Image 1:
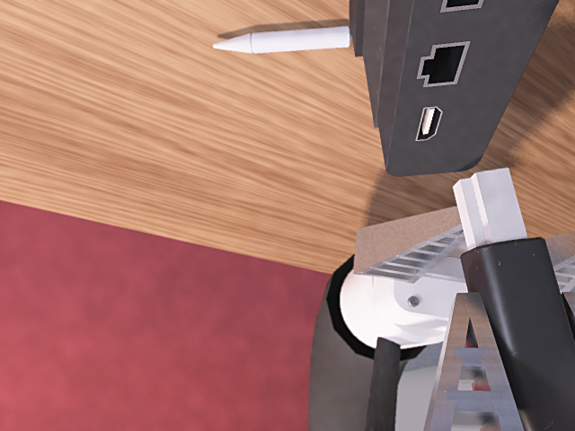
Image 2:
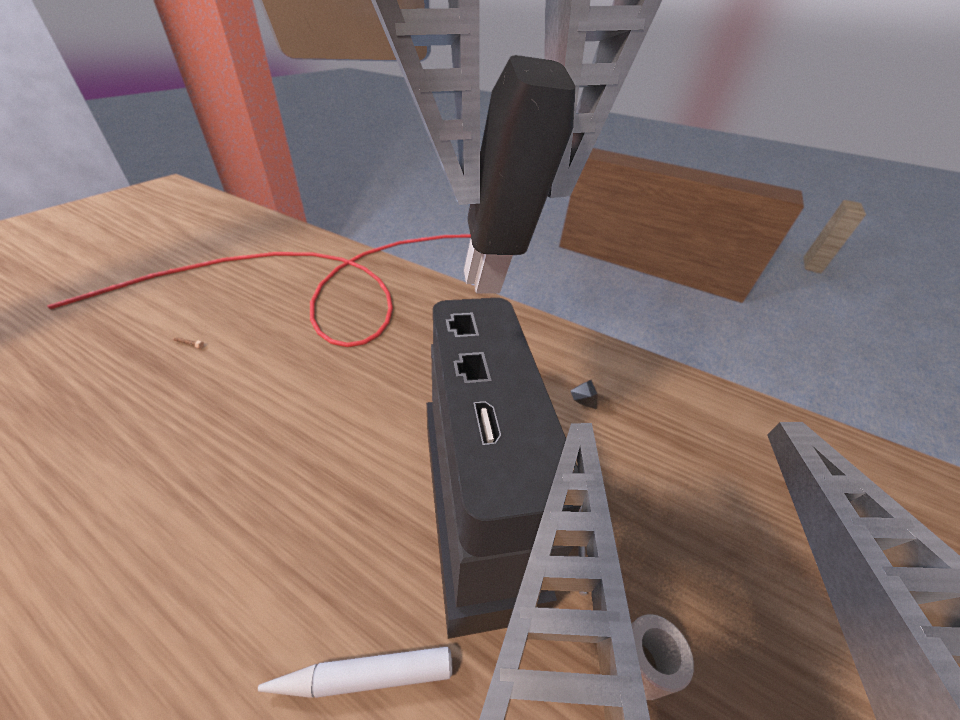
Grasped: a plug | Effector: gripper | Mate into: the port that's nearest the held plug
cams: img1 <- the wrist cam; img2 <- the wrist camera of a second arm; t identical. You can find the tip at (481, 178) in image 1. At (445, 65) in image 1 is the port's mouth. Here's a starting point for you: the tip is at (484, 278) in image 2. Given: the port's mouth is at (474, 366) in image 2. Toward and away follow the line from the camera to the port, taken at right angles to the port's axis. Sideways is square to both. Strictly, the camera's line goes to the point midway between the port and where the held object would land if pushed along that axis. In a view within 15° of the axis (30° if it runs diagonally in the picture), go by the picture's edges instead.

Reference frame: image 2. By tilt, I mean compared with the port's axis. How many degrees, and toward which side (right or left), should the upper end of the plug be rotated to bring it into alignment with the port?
8° to the left

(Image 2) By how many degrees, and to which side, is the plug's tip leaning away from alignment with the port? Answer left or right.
8 degrees, left

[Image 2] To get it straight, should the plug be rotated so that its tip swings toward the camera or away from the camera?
Toward the camera

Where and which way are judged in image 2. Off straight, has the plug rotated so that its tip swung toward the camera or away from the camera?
Away from the camera

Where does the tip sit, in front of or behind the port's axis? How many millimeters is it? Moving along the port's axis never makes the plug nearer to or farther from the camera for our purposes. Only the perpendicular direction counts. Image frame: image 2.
0 mm
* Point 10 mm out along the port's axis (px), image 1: (453, 94)
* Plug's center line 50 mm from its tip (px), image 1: (546, 428)
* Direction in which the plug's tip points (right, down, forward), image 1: [-0.13, -0.96, 0.25]
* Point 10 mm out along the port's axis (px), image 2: (476, 344)
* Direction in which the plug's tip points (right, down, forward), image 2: [-0.17, 0.54, 0.82]
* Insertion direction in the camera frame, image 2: [-0.05, 0.73, 0.68]
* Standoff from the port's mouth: 35 mm
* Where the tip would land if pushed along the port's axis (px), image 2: (476, 366)
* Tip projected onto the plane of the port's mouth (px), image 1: (448, 65)
